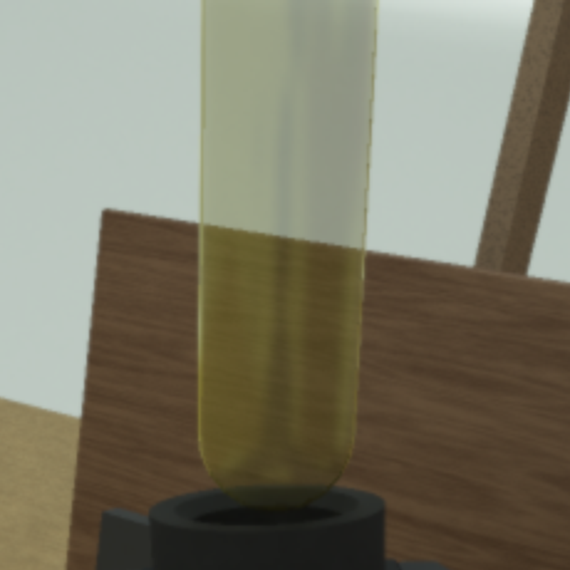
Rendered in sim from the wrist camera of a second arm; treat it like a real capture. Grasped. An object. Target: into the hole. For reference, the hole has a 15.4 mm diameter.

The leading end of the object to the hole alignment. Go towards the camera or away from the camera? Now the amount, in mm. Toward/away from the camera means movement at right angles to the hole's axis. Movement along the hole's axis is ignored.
Away, 3 mm
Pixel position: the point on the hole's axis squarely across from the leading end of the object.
x=266, y=503
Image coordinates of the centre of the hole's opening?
x=266, y=505
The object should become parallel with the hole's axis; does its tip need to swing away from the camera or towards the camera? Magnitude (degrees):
Away, 1 degree
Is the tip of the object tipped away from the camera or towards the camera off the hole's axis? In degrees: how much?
Towards, 1 degree
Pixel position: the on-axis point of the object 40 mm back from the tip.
x=288, y=34
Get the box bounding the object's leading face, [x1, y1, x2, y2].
[258, 506, 288, 512]
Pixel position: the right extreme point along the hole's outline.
x=343, y=502
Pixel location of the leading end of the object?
x=273, y=509
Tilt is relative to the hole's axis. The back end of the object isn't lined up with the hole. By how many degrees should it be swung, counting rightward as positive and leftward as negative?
-3°
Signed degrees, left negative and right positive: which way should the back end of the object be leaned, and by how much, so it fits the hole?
-3°
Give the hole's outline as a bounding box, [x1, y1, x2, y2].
[189, 490, 343, 522]
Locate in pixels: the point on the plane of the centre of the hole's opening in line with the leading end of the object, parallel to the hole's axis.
x=273, y=511
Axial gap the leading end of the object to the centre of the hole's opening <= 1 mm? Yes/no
Yes
